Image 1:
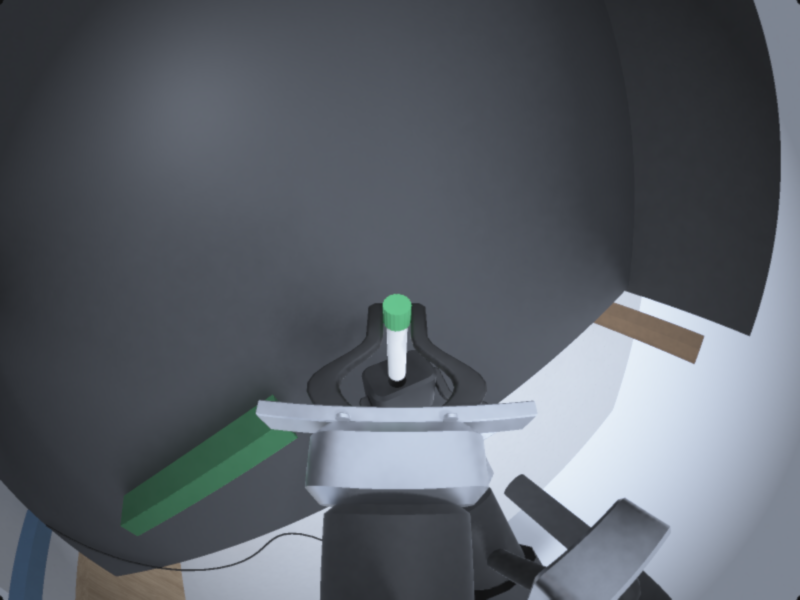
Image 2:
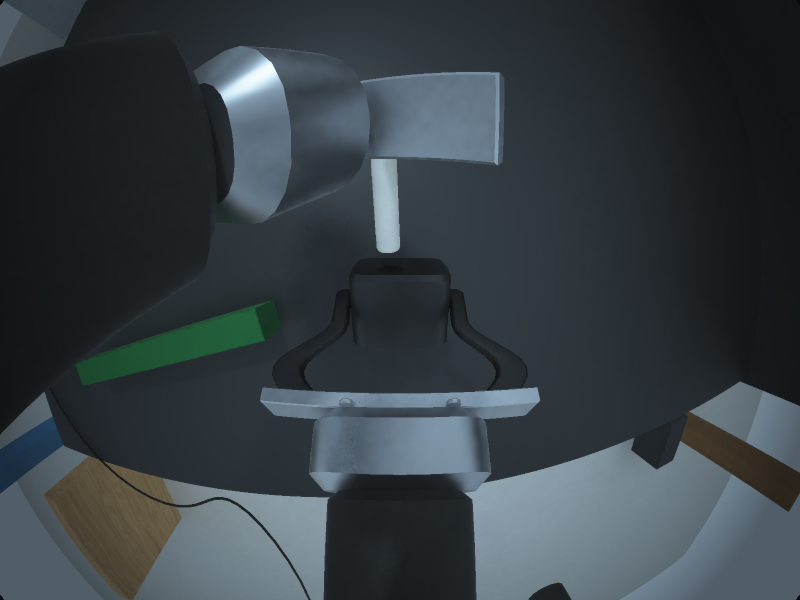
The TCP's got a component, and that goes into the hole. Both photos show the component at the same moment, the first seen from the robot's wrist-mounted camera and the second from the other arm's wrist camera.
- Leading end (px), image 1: x=396, y=373
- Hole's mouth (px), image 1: x=397, y=380
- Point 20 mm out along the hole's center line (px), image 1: x=396, y=358
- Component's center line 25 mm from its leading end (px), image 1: x=396, y=349
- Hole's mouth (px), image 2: x=391, y=269
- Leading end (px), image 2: x=388, y=248
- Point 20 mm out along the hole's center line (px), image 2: x=390, y=221
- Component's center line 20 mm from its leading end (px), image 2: x=385, y=200
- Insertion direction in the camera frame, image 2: [0.00, 0.91, 0.41]
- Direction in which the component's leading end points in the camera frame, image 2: [0.04, 0.84, 0.54]
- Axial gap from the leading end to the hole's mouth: 9.3 mm
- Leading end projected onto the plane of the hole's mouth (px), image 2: x=388, y=271
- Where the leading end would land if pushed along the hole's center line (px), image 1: x=397, y=383
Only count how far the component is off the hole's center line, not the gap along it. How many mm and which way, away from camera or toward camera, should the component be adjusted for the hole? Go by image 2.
1.8 mm away from the camera.
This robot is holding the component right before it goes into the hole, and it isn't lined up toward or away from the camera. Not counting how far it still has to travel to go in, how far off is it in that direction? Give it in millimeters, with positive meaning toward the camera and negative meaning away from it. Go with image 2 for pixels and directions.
+1.8 mm
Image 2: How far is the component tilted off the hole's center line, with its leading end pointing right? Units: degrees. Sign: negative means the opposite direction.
2
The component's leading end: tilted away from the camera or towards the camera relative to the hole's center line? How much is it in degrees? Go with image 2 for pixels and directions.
8° away
